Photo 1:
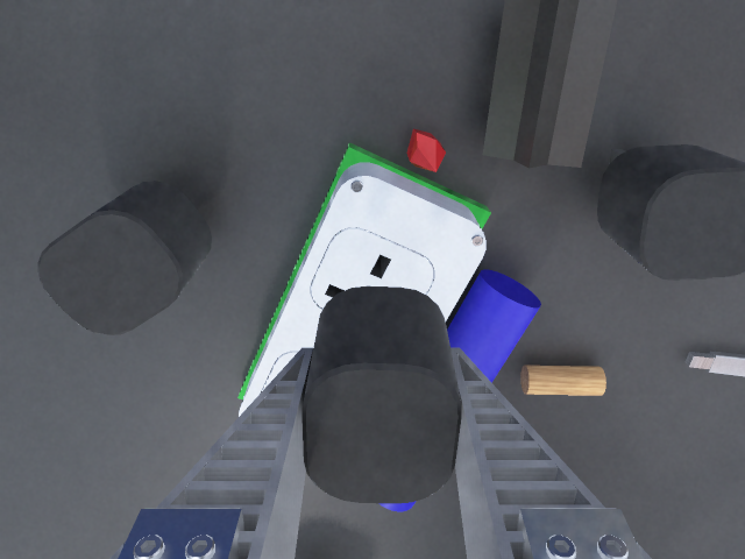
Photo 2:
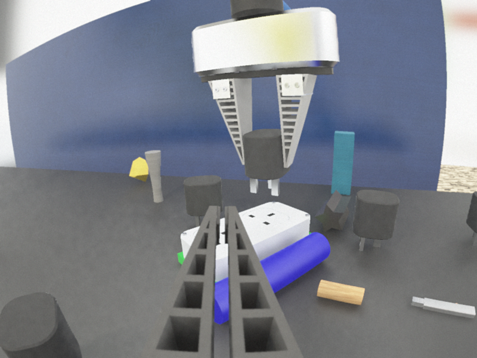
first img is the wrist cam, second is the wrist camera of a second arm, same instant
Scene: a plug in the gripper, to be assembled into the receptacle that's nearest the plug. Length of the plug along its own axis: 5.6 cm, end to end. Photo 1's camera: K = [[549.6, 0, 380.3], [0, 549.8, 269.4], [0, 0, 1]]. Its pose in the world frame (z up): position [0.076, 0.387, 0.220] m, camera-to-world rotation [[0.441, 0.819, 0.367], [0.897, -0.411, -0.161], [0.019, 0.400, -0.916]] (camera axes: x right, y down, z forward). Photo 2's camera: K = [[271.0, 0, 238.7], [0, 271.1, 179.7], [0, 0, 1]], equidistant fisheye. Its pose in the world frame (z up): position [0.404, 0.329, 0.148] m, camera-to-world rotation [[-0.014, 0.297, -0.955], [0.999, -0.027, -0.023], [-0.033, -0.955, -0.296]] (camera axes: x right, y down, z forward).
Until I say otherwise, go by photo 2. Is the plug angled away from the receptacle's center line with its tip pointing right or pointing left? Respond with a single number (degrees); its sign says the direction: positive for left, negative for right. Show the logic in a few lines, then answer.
Tip at (268, 189)
50 mm back along its center line: (266, 139)
If it were straight, that would be at (268, 138)
The difference has a component of 2.0 px left
At about 1.08 px/mm, that's 2.0 / 1.08 = 1.9 mm
Its tail end leans asin(1.9 / 50) = 2° that way, so its tip points right
Answer: -2

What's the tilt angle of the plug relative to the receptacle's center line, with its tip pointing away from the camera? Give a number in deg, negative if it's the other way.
2

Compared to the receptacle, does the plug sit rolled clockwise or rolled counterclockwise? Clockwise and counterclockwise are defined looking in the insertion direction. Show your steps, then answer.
Across its tip, its midline runs from (255, 188) to (282, 191)
Matched to the receptacle, that would run from (259, 186) to (279, 193)
So it's rolled about 23° counterclockwise
Answer: counterclockwise

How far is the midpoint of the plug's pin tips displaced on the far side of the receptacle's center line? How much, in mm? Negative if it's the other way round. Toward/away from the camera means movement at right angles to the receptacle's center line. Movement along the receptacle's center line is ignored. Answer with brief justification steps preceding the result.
Photo 2: tip at (268, 189), receptacle at (265, 216)
Photo 1: tip at (380, 317), receptacle at (372, 283)
Let g be the gap along the axis, d the offset away from photo 2's camera, and s the offset to the right in photo 2
s ≈ 2.8 mm
In photo 2 it looks 26.1 mm out along the axis: 0.91 g + 0.42 d = 26.1
In photo 1 it looks 11.5 mm out along the axis: 0.42 g - 0.85 d - 0.33 s = 11.5
Solving: g = 28.8 mm, d = -0.4 mm
Answer: -0.4
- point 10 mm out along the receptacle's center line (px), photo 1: (372, 294)
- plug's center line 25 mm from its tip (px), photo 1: (380, 363)
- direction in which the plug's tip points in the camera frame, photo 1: [0.00, -0.45, 0.89]
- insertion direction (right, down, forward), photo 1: [-0.02, -0.40, 0.92]
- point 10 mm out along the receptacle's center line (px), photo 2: (265, 207)
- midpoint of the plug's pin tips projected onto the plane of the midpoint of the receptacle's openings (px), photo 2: (268, 216)
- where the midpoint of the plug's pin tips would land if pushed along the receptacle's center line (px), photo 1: (379, 281)
